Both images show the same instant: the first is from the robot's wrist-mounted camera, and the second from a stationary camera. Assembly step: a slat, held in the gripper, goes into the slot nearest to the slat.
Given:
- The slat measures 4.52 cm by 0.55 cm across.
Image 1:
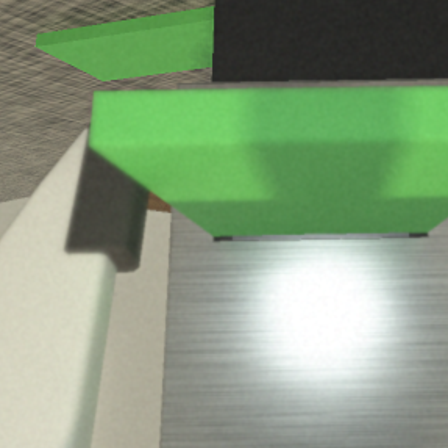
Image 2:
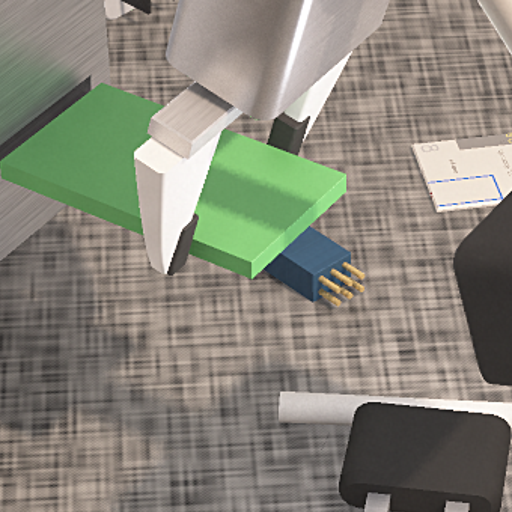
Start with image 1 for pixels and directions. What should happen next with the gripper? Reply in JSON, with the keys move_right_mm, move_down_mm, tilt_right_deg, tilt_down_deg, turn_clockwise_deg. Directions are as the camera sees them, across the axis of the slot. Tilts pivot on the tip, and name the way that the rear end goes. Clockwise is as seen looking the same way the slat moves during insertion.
{"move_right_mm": 0.0, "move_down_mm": 0.1, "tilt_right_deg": 0, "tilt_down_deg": 0, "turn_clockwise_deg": 0}
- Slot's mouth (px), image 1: [320, 223]
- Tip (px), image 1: [320, 221]
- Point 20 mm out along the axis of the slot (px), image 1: [320, 210]
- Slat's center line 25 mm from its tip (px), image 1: [321, 202]
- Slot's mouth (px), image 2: [40, 124]
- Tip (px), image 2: [51, 129]
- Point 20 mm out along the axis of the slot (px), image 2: [99, 147]
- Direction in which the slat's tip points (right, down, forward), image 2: [-0.85, -0.36, 0.38]
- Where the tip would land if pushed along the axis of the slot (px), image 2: [40, 125]
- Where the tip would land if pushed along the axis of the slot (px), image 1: [320, 223]
